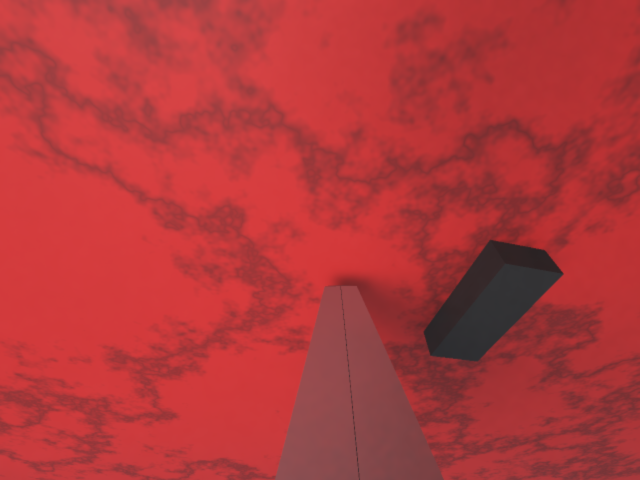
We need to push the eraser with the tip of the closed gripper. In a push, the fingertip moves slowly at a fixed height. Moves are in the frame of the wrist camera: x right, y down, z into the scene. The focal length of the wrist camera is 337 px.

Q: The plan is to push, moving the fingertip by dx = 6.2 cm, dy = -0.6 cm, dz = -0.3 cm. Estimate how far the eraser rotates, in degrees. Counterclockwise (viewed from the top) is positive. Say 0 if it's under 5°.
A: -31

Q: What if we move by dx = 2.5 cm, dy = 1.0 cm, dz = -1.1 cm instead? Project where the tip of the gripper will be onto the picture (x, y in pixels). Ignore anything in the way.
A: (412, 329)
